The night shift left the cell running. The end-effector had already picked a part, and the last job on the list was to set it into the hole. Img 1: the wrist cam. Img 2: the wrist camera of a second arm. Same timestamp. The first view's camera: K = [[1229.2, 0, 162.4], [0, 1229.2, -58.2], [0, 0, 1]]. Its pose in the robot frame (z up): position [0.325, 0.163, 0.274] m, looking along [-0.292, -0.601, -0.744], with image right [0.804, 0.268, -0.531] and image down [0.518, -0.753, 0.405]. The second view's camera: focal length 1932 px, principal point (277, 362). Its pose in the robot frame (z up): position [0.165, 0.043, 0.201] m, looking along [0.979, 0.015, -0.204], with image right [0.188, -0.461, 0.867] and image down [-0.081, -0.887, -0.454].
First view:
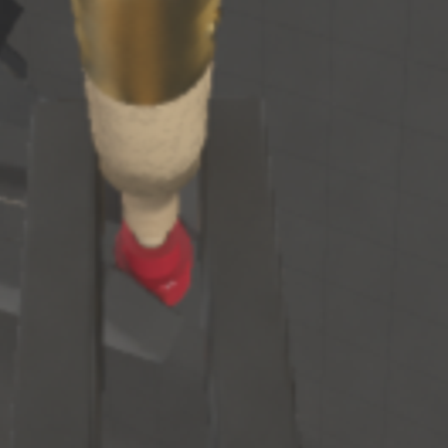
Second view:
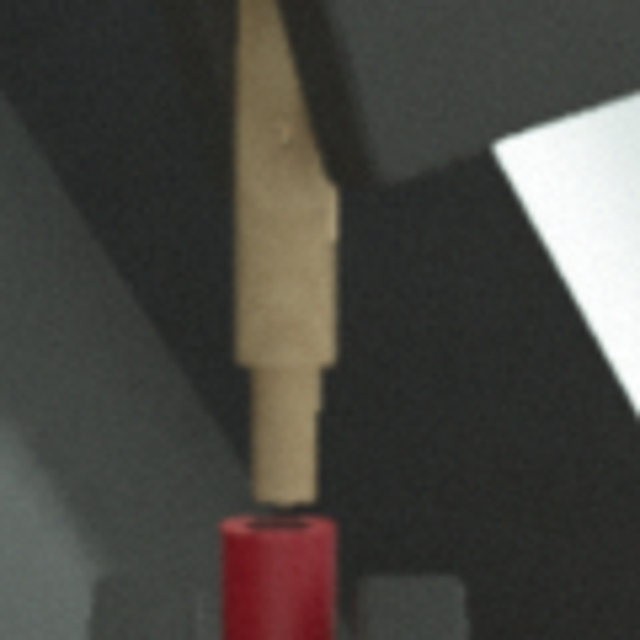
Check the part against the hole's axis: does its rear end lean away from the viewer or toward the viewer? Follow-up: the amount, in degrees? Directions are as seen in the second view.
Away, 1°
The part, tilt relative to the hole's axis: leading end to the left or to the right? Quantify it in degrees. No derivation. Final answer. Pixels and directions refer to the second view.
0°
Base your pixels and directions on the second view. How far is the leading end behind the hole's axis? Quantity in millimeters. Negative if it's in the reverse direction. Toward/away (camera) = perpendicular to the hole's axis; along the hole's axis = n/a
+0.3
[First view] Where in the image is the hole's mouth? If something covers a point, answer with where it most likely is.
(151, 230)
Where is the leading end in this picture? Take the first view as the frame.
(151, 230)
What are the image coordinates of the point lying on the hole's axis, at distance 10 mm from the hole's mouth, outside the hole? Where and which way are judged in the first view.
(149, 208)
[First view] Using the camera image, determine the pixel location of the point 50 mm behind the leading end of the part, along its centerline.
(148, 97)
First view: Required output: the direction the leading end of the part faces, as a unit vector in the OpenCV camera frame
[0.00, 0.46, 0.89]
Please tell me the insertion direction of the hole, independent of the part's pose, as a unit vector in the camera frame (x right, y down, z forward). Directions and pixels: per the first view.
[0.01, 0.48, 0.88]
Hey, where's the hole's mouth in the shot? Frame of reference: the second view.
(277, 525)
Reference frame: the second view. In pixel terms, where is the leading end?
(284, 498)
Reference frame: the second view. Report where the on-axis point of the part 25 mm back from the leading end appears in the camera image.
(286, 138)
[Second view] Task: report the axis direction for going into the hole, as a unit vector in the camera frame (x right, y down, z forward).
[0.00, 1.00, 0.08]
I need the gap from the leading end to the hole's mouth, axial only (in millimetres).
1.8 mm
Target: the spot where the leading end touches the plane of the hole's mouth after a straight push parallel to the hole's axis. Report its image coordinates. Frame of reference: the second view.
(284, 524)
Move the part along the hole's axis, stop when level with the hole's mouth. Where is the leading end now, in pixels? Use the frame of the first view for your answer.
(151, 234)
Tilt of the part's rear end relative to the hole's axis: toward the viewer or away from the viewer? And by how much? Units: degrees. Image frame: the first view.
Toward, 1°
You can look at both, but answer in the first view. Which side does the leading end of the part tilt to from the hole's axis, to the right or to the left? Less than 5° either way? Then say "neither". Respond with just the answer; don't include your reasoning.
neither
